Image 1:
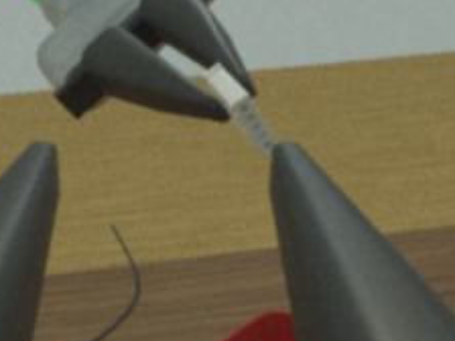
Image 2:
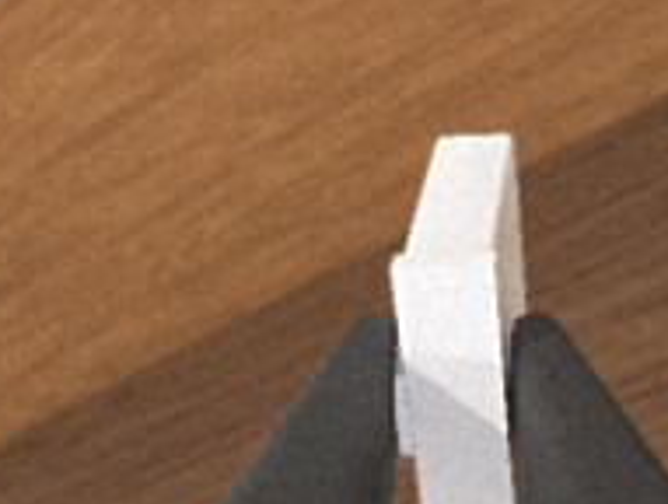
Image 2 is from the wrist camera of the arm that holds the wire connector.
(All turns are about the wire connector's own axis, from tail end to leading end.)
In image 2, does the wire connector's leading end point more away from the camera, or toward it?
away
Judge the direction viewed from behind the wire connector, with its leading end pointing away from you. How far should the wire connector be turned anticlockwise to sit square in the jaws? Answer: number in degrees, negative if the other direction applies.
-5
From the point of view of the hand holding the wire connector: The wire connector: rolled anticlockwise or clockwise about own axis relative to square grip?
anticlockwise
